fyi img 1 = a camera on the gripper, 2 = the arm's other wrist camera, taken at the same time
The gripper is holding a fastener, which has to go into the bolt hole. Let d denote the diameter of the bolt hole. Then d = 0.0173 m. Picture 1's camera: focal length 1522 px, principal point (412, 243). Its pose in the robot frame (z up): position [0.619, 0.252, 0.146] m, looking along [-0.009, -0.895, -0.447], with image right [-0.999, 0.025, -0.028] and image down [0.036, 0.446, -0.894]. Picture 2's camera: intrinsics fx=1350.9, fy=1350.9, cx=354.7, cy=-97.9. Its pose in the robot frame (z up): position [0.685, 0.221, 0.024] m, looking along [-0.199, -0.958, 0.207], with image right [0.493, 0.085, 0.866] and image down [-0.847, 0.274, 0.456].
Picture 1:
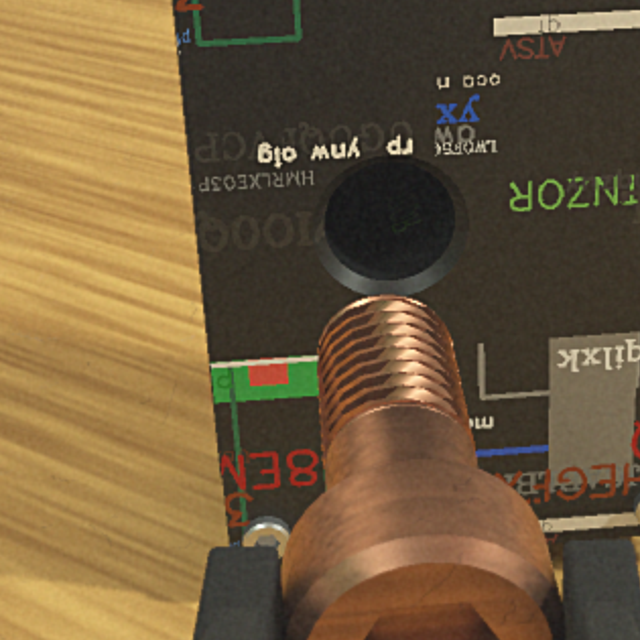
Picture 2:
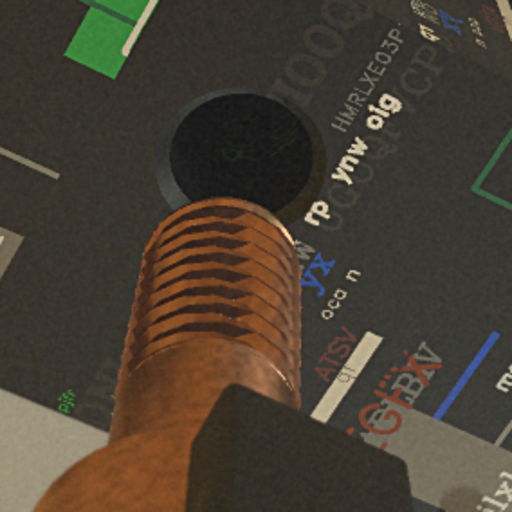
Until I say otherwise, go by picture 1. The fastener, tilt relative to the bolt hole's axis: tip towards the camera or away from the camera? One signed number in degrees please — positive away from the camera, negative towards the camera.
-1

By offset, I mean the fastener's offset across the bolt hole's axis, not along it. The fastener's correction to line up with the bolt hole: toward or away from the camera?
Toward
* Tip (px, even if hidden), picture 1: (383, 349)
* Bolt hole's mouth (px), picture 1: (390, 227)
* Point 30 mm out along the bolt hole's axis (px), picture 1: (412, 343)
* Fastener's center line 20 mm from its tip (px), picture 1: (398, 450)
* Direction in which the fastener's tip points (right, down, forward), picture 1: [-0.09, -0.46, 0.88]
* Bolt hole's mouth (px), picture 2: (241, 164)
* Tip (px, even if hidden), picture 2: (222, 262)
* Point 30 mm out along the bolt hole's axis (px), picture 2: (232, 320)
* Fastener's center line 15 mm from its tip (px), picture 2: (212, 357)
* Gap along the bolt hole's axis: 26 mm
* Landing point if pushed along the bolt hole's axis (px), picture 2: (231, 134)
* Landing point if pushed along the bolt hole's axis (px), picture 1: (368, 249)

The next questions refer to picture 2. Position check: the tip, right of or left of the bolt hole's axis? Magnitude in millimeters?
Left, 1 mm
